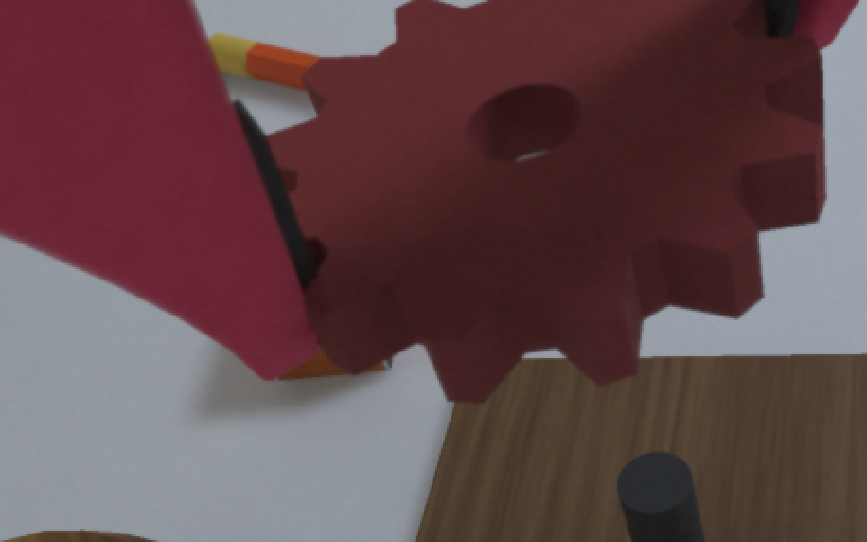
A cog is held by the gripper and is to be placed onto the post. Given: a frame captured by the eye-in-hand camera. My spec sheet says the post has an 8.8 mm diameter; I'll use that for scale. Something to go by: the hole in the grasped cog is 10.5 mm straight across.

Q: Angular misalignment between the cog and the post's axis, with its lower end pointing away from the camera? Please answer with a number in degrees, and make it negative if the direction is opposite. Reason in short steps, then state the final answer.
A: Lower end at [540, 187]
10 mm back along its center line: [516, 94]
If it were straight, that would be at [515, 94]
The difference has a component of 0.3 px towards the camera
At about 6.8 px/mm, that's 0.3 / 6.8 = 0.0 mm
Its tail end leans asin(0.0 / 10) = 0° that way
Final answer: 0

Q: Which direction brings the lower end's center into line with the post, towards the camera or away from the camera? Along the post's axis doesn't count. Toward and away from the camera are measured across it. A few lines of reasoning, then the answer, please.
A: Lower end at [540, 187], post at [654, 481]
Gap along the axis ≈ 41.3 mm
Pushed straight on, it lands at [615, 463]
Its miss has a component of 27.5 px away from the camera
Scale that way ≈ 6.71 px/mm
Offset = 27.5 / 6.71 = 4.1 mm
Final answer: towards

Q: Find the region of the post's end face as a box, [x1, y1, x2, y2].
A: [616, 452, 692, 512]

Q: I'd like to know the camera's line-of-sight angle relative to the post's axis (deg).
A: 38
